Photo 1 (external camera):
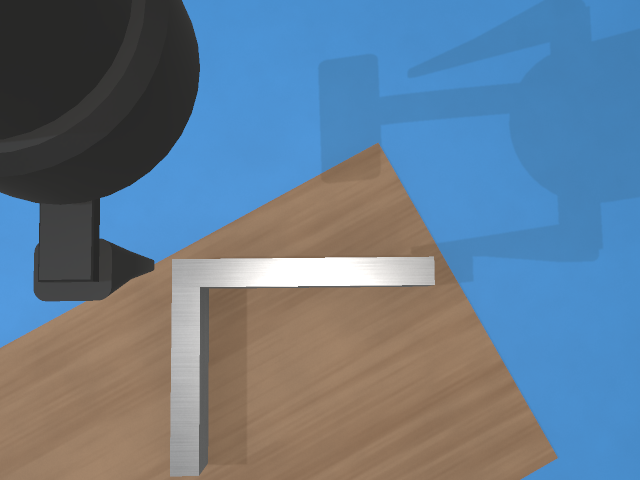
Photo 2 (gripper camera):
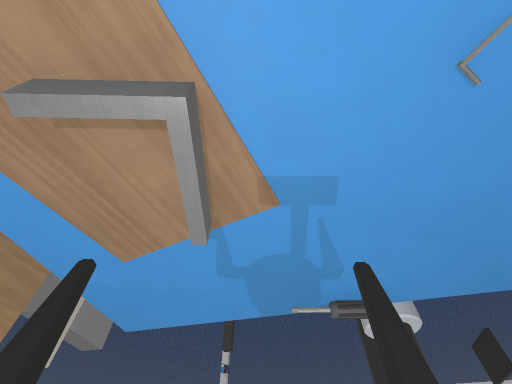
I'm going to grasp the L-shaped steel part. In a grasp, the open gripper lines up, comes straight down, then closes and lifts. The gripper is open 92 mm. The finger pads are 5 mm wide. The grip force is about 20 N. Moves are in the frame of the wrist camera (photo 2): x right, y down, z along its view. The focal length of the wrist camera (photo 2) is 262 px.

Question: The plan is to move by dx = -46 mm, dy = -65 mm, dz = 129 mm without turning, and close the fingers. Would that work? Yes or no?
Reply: Yes
